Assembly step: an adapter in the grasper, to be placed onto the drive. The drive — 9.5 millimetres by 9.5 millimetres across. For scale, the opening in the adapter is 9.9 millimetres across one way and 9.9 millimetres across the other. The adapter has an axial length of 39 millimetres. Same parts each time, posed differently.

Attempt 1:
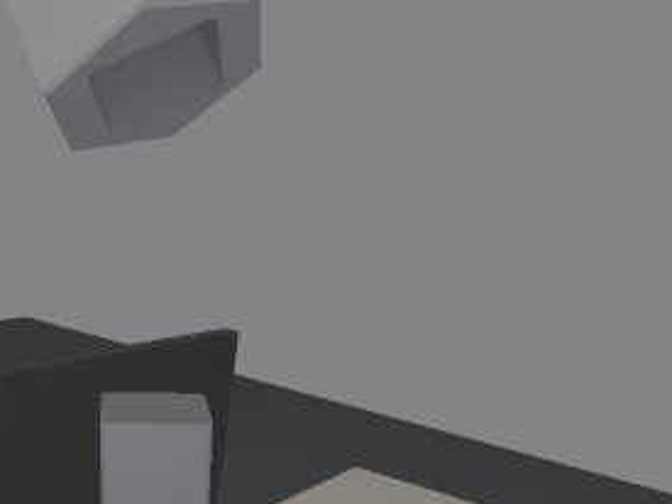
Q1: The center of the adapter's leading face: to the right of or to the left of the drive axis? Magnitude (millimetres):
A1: 0.0 mm

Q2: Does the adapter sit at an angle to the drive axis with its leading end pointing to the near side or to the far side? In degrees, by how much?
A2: 28° to the near side

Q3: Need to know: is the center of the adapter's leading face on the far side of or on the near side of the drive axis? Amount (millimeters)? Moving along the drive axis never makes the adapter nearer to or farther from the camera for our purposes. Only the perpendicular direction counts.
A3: 0.1 mm to the near side

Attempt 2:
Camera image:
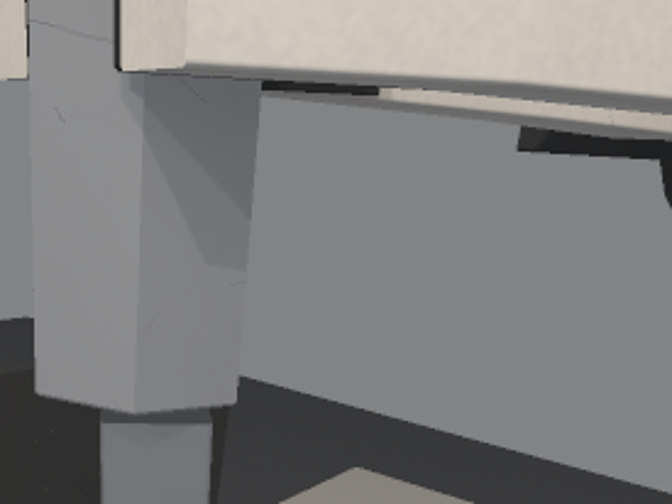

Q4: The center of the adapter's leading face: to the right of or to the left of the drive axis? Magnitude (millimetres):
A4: 1.5 mm left

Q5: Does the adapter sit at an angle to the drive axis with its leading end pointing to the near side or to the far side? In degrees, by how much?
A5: 2° to the near side

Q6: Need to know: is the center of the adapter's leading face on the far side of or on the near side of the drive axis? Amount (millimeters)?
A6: 0.1 mm to the near side

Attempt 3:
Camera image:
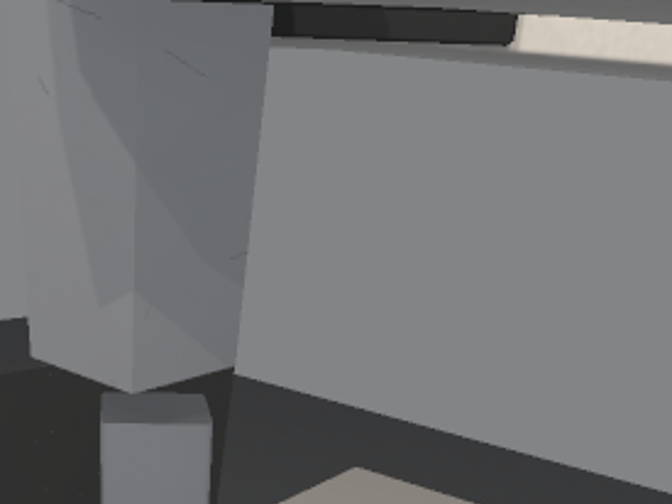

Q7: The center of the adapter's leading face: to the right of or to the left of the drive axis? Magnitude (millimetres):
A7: 1.8 mm left

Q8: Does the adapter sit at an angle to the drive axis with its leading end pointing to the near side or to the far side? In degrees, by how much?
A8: 17° to the far side

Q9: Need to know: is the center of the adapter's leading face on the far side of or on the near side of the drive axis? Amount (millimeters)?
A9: 0.0 mm
